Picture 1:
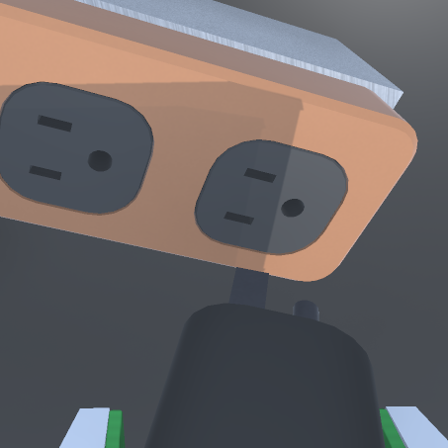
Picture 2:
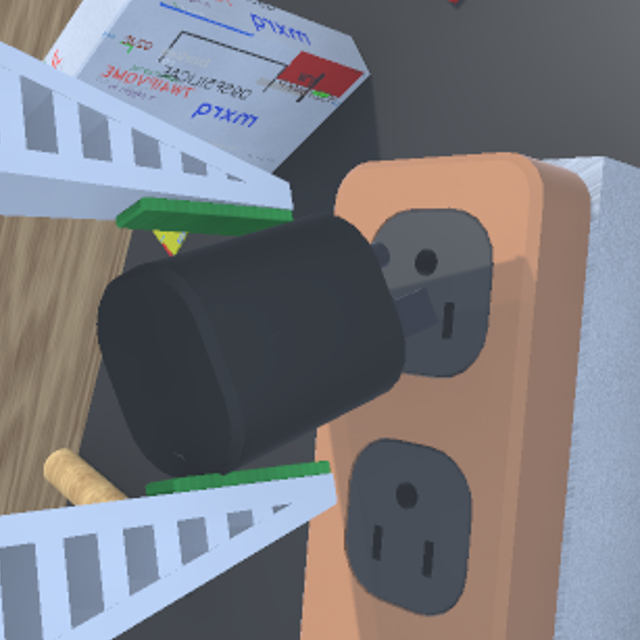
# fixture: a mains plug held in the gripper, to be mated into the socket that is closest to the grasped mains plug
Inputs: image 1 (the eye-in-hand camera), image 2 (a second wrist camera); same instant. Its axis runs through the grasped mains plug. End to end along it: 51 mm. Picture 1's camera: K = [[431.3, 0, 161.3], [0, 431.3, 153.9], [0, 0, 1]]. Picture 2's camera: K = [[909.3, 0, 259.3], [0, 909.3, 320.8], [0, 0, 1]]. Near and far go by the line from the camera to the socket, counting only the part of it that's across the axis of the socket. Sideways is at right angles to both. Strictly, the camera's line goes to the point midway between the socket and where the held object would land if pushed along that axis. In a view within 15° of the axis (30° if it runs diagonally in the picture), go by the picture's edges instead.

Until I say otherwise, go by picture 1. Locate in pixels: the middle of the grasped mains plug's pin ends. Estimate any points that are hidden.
(275, 301)

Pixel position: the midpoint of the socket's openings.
(269, 202)

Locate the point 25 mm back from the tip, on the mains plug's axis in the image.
(264, 419)

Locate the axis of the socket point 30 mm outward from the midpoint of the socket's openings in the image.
(308, 307)

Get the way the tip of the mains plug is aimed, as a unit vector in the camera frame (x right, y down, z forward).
[0.29, -0.42, 0.86]

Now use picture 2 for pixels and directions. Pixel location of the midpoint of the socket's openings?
(423, 292)

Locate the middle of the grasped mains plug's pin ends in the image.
(392, 286)

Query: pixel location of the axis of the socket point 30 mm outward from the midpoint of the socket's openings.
(318, 281)

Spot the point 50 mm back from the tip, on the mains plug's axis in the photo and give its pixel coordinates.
(167, 375)

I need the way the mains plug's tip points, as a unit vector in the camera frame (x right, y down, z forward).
[0.71, -0.27, 0.65]

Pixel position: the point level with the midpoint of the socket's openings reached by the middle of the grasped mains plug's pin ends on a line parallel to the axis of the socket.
(462, 293)

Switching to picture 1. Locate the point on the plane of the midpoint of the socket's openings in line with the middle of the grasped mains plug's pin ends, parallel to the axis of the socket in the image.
(255, 231)

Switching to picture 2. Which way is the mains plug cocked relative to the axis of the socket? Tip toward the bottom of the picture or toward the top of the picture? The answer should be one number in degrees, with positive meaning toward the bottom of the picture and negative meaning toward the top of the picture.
-18

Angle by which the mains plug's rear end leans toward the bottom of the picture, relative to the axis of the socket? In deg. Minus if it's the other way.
+18

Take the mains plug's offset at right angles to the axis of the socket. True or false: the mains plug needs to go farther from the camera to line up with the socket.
True

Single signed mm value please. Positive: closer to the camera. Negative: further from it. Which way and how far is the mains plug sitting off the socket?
9

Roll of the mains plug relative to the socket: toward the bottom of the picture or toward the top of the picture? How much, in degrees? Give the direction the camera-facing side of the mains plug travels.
Up, 17°

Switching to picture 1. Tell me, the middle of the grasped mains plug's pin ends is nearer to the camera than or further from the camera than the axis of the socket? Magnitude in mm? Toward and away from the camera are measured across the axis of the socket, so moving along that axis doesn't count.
Further, 7 mm

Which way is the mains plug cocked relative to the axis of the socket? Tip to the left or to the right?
Right

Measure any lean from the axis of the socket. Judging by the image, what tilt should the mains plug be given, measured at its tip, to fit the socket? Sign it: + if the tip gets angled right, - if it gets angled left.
-15°
